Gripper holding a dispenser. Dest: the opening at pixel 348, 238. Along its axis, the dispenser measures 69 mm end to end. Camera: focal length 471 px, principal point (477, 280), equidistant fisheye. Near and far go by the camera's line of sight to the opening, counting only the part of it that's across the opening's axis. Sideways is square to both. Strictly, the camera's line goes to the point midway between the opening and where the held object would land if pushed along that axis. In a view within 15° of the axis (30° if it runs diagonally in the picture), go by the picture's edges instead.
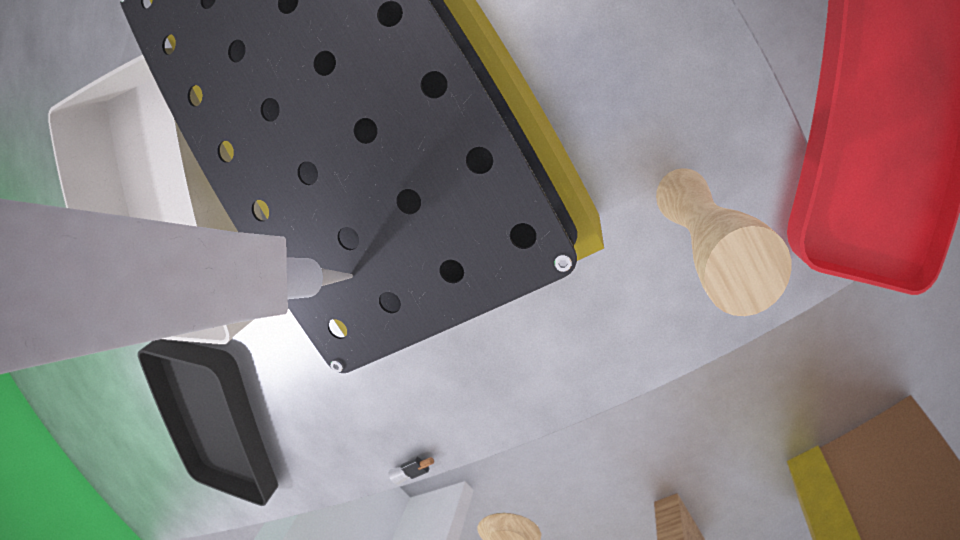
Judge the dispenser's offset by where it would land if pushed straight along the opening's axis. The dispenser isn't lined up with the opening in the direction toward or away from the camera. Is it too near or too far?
Too far

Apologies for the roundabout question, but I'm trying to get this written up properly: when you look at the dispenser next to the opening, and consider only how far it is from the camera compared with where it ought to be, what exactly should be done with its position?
Move it closer to the camera

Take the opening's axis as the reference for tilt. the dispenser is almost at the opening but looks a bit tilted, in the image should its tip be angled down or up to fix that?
its tip should be angled up.

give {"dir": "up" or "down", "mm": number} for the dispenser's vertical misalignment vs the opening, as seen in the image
{"dir": "down", "mm": 12.0}

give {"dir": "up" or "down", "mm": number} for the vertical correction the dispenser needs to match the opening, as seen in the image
{"dir": "up", "mm": 12.0}
